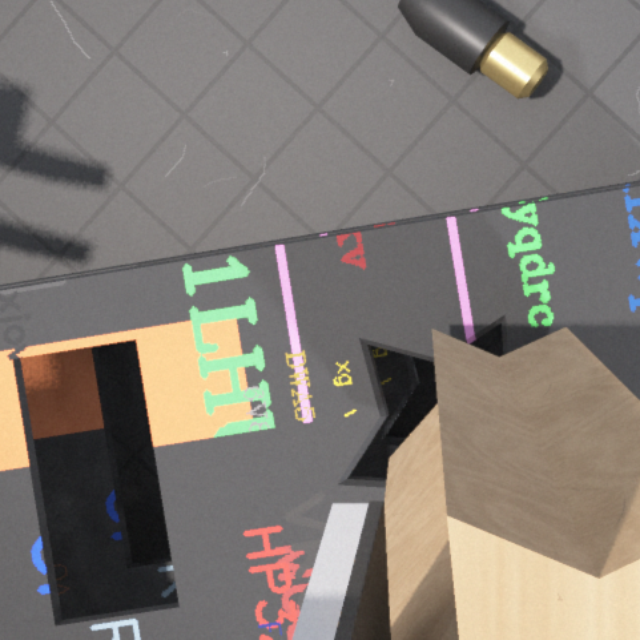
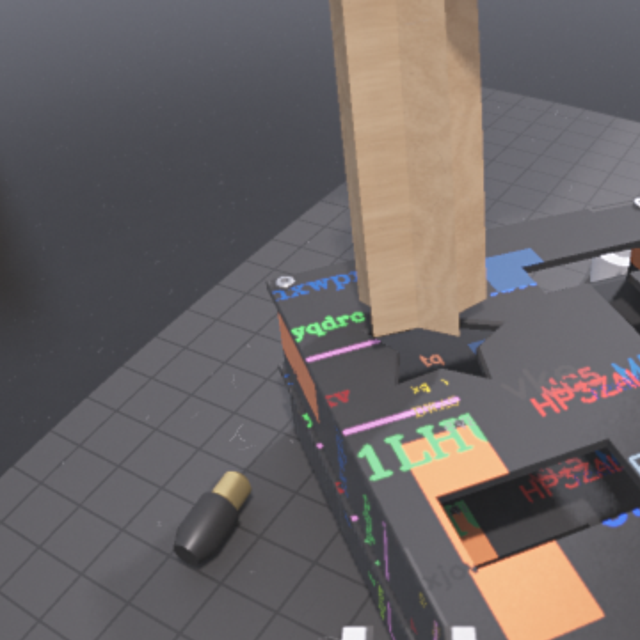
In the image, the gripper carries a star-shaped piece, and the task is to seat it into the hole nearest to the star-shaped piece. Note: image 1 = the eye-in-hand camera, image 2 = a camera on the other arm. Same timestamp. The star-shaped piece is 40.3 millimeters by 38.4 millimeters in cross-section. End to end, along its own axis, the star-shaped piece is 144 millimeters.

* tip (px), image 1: (499, 420)
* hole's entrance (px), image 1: (448, 427)
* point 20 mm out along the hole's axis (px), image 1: (433, 450)
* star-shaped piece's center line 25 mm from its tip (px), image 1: (507, 446)
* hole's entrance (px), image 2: (436, 340)
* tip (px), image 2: (420, 308)
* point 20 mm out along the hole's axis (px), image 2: (437, 286)
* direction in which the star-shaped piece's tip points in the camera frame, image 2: [0.06, 0.81, 0.59]
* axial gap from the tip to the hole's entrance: 5.2 mm
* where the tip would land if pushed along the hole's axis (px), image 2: (420, 322)
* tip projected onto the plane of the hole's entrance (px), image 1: (501, 415)
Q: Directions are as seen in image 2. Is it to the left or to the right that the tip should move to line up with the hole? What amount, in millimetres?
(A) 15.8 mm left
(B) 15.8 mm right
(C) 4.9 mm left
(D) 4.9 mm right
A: D
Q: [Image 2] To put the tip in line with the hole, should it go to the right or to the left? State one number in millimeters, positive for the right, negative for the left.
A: +4.9
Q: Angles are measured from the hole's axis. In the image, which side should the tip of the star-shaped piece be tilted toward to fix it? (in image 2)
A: Left
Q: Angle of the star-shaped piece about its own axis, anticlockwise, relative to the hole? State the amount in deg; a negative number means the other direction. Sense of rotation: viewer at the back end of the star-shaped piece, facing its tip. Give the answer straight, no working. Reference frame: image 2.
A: -9.4
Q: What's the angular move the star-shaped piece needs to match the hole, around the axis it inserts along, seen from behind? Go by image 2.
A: 9.4 degrees counterclockwise
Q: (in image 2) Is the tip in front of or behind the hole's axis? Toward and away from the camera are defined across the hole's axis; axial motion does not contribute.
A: behind
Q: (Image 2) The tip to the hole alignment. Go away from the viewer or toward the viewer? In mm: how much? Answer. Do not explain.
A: 9.2 mm toward
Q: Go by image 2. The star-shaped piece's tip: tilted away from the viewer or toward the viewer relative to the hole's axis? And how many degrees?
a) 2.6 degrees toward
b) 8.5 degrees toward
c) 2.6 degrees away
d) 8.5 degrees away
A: b
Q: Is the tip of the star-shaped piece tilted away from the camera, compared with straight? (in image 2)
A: No
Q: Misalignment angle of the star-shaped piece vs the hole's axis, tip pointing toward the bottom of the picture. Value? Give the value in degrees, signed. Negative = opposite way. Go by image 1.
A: +1.1
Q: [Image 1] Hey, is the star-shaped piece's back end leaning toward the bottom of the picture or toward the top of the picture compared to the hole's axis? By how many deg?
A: 1.1 degrees up
